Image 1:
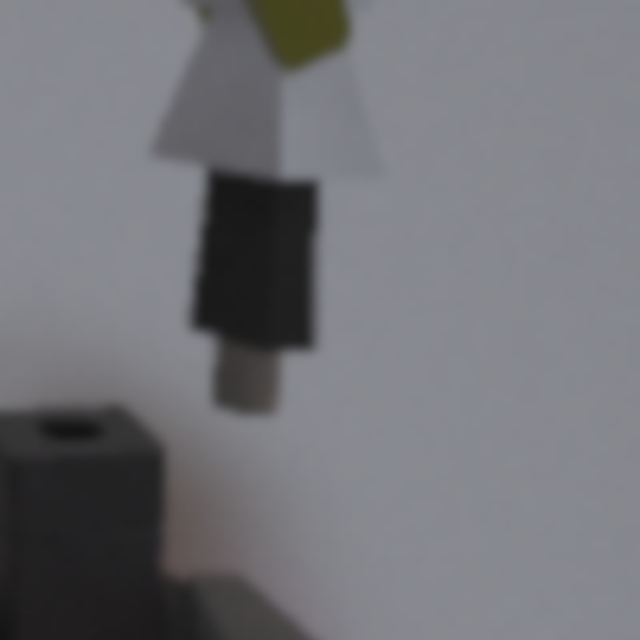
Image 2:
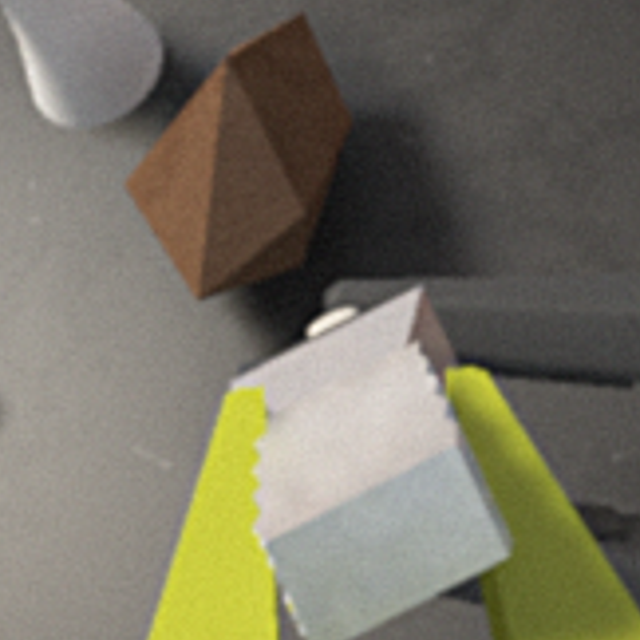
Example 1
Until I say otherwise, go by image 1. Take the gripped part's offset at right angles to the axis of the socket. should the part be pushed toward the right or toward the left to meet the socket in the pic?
toward the left
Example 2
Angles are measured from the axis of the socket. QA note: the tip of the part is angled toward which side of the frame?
Left
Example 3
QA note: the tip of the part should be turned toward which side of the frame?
Right
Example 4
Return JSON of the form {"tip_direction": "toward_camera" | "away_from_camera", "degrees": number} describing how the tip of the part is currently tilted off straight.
{"tip_direction": "toward_camera", "degrees": 2}
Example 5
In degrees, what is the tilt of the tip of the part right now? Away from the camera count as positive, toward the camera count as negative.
-2°
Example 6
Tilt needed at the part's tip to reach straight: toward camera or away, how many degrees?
Away, 2°
